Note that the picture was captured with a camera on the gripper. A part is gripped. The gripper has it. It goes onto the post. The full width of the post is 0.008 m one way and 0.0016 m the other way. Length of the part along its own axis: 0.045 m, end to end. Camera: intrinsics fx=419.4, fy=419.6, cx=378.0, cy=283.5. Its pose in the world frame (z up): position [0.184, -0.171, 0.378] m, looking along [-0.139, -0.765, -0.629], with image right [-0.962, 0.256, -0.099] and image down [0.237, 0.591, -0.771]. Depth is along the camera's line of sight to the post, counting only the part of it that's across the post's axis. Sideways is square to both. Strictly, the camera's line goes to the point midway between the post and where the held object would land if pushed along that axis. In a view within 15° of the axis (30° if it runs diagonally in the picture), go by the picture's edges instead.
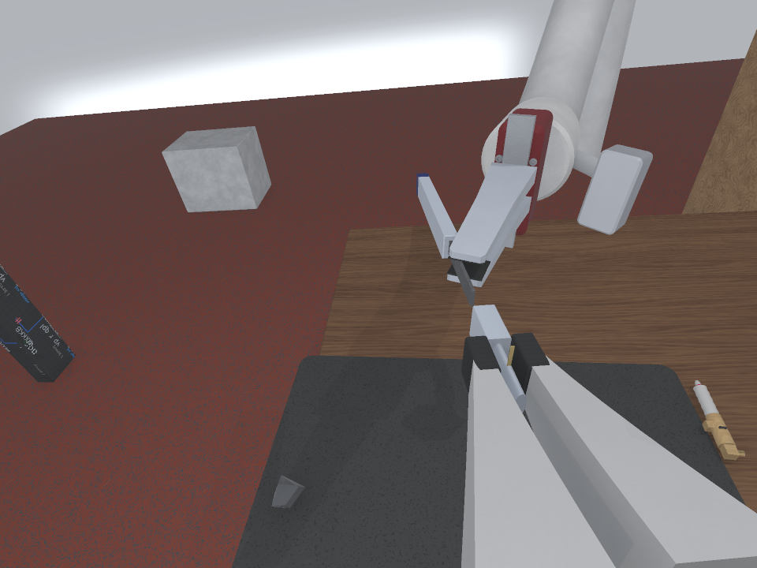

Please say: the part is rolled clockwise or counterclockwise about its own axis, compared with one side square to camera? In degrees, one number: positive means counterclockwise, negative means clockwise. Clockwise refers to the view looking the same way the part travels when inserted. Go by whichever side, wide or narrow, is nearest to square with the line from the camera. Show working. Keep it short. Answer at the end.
Across its leading end, its midline runs from x=470, y=320 to x=492, y=319
Square to the camera, that would run from x=471, y=323 to x=492, y=315
So it's rolled about 24° clockwise
=> -24
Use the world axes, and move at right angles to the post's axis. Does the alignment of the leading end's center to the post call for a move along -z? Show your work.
Move right ≈ 0.2 mm, along [-0.93, 0.14, 0.33]
Move farther from the camera ≈ -2.9 mm, along [-0.31, 0.14, -0.94]
z: 0.2 × 0.33 + -2.9 × -0.94 = 2.8 mm
=> no
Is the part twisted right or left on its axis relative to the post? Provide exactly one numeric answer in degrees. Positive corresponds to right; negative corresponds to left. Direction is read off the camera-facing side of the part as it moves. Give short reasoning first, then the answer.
Across its leading end, its midline runs from x=470, y=320 to x=492, y=319
Matched to the post, that would run from x=470, y=320 to x=492, y=319
So it's rolled about 0°
=> 0
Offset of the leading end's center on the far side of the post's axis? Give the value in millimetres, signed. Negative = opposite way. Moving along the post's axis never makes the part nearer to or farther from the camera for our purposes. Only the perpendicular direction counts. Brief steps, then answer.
Leading end at x=481, y=319, post at x=472, y=298
Gap along the axis ≈ 11.3 mm
Pushed straight on, it lands at x=474, y=303
Its miss has a component of 5.1 px farther from the camera
Scale that way ≈ 1.79 px/mm
Offset = 5.1 / 1.79 = 2.8 mm
=> 2.8
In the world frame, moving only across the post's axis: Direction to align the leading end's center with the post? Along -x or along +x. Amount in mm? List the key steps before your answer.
Move right ≈ 0.2 mm, along [-0.93, 0.14, 0.33]
Move farther from the camera ≈ -2.9 mm, along [-0.31, 0.14, -0.94]
x: 0.2 × -0.93 + -2.9 × -0.31 = 0.7 mm
=> +x, 0.7 mm
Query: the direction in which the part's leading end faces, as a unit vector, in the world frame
[-0.18, -0.98, -0.09]
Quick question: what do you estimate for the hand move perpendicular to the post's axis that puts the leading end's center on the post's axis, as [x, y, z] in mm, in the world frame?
[0.8, -0.4, 2.7]
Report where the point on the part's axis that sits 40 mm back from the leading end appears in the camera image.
x=514, y=394
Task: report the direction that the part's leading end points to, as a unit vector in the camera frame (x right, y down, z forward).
[-0.07, -0.55, 0.83]
